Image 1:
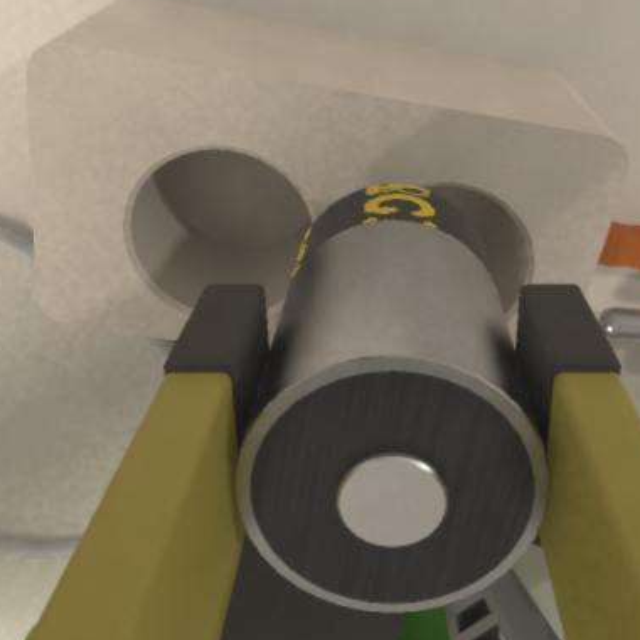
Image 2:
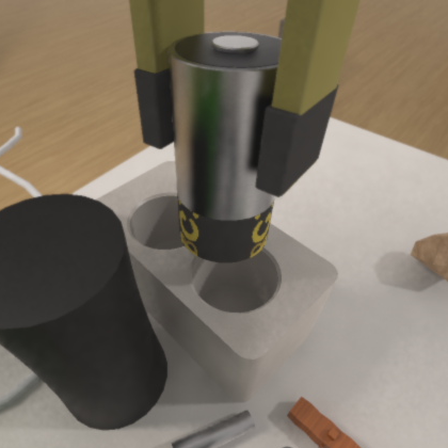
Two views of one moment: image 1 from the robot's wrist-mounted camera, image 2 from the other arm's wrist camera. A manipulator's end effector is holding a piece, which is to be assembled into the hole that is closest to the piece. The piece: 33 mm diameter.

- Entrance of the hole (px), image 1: [440, 271]
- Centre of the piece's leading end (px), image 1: [392, 276]
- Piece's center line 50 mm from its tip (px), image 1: [392, 438]
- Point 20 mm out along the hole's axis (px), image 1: [450, 325]
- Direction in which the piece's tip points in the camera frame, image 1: [0.00, -0.43, 0.90]
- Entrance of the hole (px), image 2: [234, 273]
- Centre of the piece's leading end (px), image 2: [223, 231]
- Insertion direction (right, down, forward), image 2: [0.01, 0.63, 0.78]
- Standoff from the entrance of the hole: 13 mm
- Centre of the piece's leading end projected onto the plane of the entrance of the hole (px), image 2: [222, 252]
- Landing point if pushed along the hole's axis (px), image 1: [390, 245]

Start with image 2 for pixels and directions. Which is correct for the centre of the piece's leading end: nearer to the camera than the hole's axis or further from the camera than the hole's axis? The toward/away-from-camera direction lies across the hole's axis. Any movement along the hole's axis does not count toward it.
Further

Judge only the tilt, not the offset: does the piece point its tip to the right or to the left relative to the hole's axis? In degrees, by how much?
Left, 1°

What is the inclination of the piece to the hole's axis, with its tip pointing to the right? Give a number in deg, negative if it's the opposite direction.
-1

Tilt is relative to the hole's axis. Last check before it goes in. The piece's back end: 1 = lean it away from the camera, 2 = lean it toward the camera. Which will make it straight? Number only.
2

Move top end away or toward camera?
toward
